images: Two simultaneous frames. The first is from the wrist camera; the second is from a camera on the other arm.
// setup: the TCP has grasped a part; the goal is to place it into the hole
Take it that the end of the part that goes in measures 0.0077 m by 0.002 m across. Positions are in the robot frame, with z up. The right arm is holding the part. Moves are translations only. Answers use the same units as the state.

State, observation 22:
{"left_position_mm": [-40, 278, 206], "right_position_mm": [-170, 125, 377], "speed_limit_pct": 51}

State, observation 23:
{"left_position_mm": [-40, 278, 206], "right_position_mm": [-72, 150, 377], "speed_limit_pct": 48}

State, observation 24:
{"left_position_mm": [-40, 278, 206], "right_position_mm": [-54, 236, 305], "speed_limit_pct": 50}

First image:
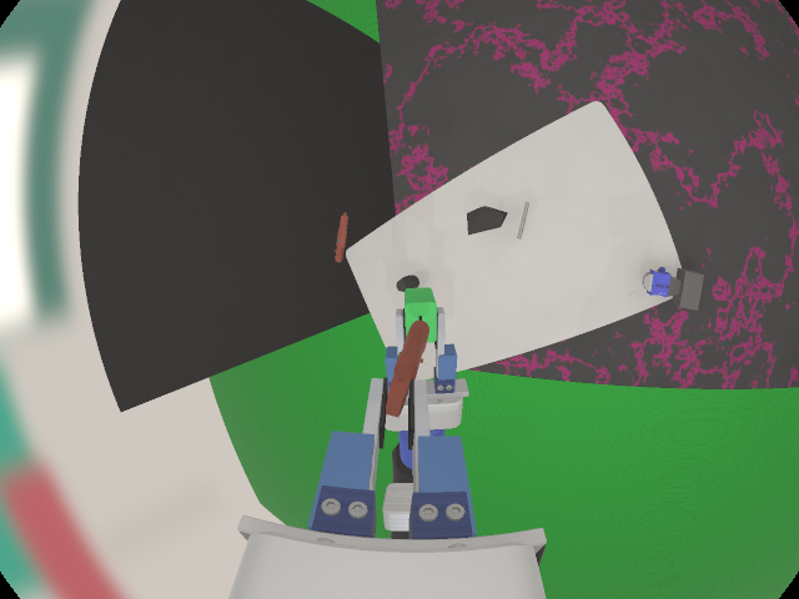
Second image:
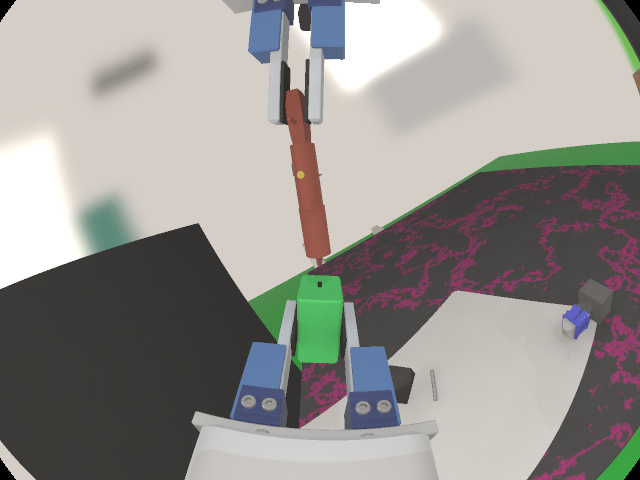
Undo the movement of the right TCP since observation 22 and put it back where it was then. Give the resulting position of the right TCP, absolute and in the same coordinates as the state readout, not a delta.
[-170, 125, 377]
